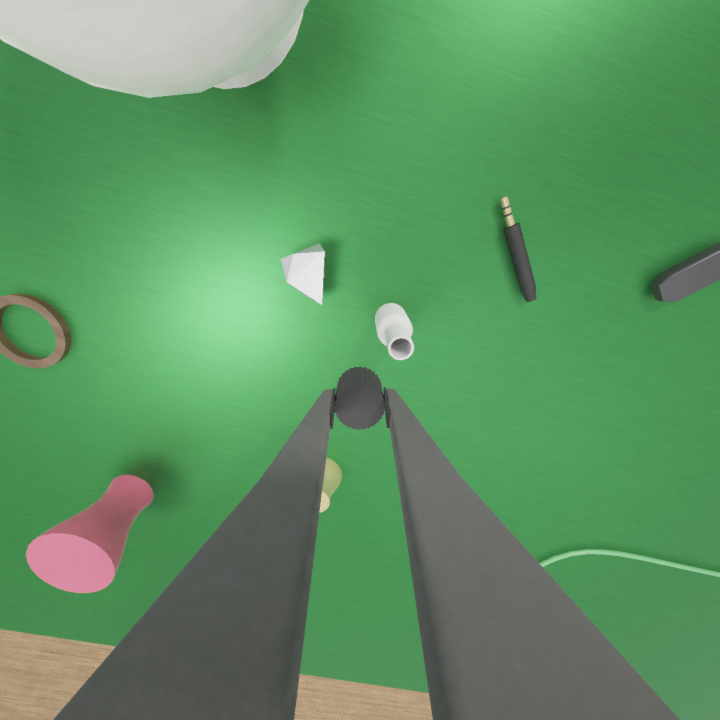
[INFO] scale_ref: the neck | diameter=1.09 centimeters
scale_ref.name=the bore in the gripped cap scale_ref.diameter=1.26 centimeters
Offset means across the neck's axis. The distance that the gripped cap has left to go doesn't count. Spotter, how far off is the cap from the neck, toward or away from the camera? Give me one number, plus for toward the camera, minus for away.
-2 mm
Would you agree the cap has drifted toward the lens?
No
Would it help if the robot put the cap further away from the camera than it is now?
No
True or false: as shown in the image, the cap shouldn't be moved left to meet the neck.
True
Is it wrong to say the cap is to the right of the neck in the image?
Yes
